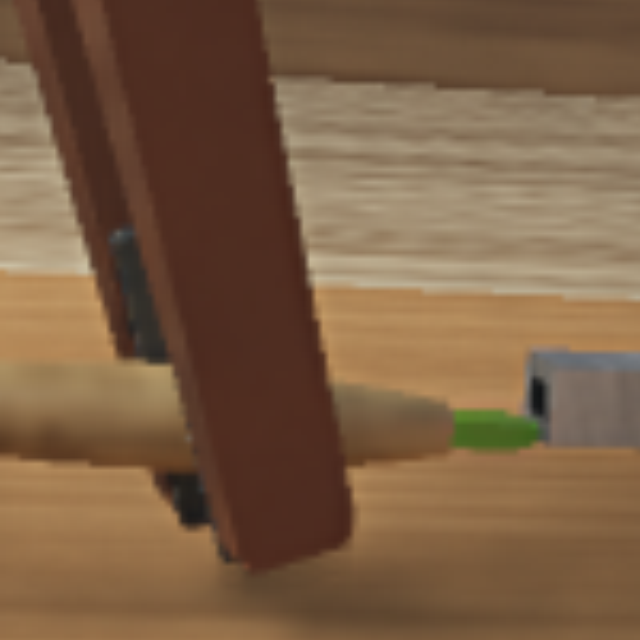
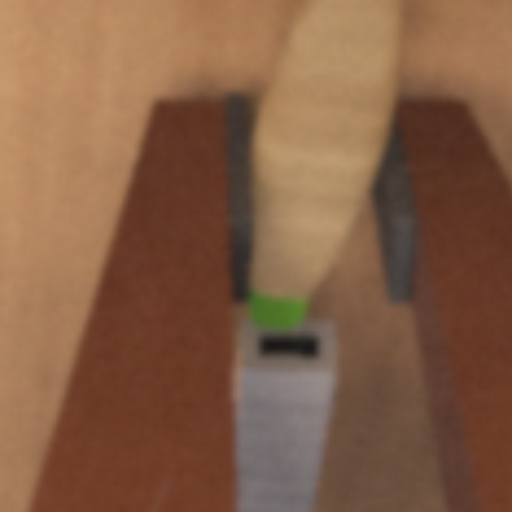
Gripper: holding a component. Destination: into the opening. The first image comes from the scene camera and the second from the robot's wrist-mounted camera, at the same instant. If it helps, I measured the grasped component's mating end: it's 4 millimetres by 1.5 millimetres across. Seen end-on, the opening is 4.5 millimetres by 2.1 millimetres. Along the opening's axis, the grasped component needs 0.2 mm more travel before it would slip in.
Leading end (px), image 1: [536, 432]
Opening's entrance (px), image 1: [538, 397]
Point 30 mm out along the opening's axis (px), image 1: [3, 380]
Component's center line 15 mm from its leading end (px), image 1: [270, 420]
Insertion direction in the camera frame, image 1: [0.93, 0.07, 0.35]
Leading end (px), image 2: [272, 324]
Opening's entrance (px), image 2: [288, 346]
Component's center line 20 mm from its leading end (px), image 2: [316, 148]
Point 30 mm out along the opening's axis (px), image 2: [330, 65]
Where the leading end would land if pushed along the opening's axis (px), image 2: [272, 325]
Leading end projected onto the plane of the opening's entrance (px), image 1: [540, 432]
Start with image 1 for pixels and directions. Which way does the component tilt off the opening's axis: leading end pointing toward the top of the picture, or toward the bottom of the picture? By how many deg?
1 degree down
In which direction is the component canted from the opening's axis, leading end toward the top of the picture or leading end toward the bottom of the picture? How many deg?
1 degree down
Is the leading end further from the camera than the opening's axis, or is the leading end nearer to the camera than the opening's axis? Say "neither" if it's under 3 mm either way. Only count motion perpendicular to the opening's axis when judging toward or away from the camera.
neither
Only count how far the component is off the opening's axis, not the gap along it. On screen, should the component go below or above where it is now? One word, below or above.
above
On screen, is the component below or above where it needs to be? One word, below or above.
below
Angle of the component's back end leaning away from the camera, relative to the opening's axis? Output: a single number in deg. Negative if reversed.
4
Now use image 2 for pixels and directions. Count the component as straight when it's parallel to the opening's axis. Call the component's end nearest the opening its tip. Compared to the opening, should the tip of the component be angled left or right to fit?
Right.
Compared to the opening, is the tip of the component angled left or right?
Left.
